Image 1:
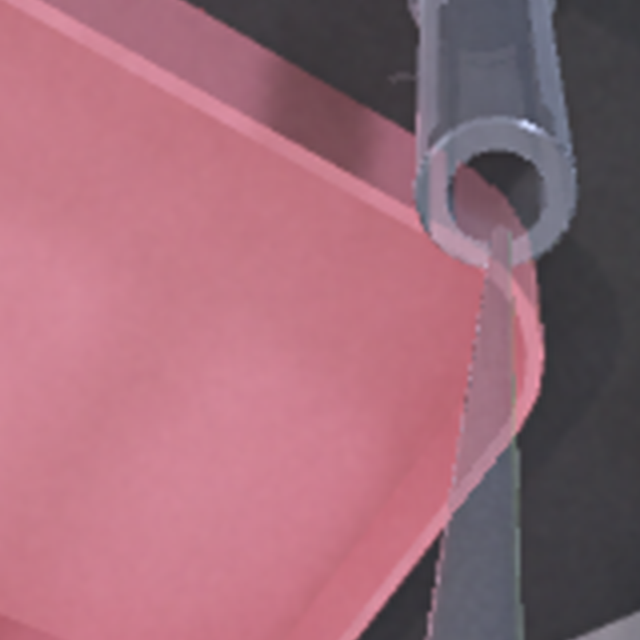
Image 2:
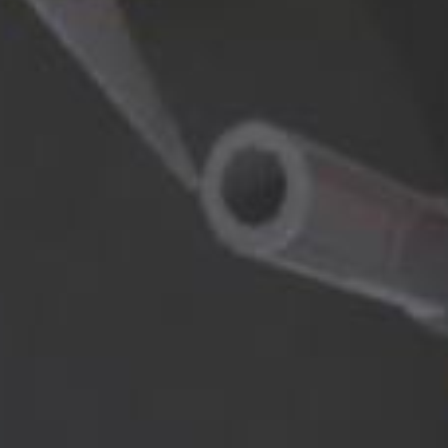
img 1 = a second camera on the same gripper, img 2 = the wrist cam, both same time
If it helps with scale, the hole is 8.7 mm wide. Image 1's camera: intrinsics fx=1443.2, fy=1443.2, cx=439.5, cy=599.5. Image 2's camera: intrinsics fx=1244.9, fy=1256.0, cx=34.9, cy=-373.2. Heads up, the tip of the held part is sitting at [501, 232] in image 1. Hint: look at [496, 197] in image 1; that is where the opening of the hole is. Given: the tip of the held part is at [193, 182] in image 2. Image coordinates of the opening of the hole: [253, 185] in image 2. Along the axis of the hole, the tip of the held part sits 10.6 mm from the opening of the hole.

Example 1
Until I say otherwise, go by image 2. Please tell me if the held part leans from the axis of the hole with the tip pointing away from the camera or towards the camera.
away

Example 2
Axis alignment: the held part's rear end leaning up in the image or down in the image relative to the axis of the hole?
up
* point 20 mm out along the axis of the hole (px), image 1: [503, 316]
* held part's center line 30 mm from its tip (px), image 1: [480, 553]
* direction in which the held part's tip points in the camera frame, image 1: [0.07, -0.87, 0.48]
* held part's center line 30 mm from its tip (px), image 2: [98, 35]
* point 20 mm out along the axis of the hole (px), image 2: [154, 145]
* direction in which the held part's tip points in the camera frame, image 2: [0.37, 0.72, 0.58]
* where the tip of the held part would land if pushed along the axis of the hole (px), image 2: [243, 202]
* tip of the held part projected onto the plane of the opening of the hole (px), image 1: [497, 174]

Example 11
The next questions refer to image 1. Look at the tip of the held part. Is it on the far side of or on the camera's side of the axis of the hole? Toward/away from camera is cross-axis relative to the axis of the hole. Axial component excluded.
camera's side

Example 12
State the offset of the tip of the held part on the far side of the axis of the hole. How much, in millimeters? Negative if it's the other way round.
-2.1
